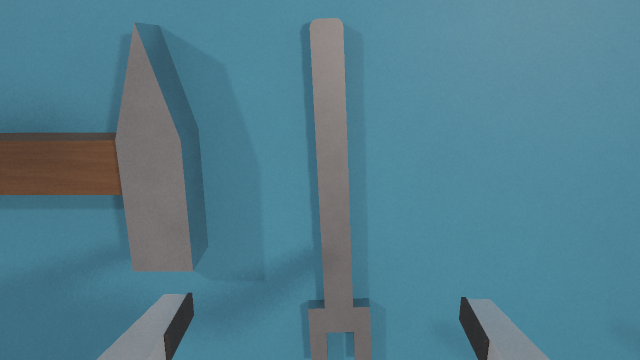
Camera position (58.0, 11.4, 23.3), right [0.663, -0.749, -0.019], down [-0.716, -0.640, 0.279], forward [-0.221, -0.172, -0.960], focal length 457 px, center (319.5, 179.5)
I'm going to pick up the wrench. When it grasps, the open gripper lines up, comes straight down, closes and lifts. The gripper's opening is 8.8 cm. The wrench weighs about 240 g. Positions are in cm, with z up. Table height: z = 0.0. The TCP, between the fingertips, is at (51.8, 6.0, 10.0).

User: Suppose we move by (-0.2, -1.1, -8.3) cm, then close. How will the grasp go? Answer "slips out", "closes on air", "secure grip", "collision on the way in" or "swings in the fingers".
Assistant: closes on air

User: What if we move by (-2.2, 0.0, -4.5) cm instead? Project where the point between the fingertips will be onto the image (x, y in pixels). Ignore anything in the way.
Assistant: (293, 282)

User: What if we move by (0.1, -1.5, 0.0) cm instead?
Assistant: (362, 330)

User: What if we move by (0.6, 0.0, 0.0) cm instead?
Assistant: (338, 293)

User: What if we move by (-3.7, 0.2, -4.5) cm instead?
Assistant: (266, 302)

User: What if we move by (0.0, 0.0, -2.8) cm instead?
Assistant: (326, 266)
